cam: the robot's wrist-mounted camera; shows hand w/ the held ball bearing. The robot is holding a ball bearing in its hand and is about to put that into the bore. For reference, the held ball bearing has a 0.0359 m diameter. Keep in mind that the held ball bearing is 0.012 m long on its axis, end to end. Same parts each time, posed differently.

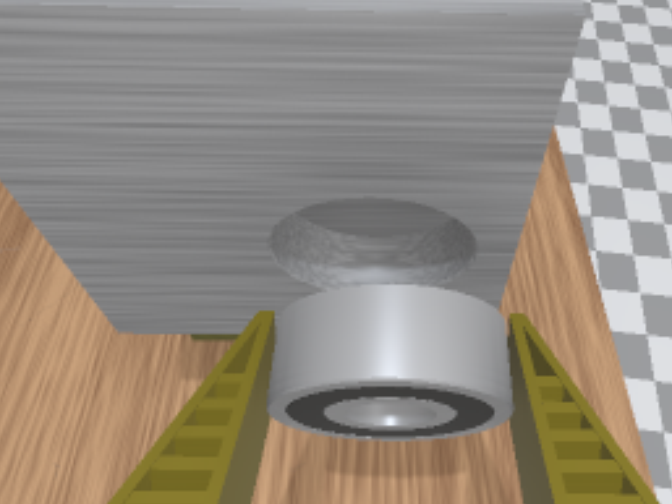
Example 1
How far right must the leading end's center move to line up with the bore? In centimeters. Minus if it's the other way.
-0.37
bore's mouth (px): [373, 252]

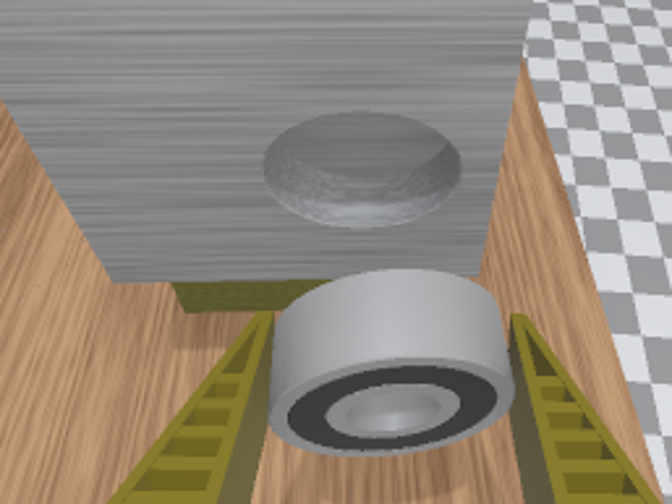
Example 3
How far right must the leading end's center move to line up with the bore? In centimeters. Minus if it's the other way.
-0.48
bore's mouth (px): [362, 175]
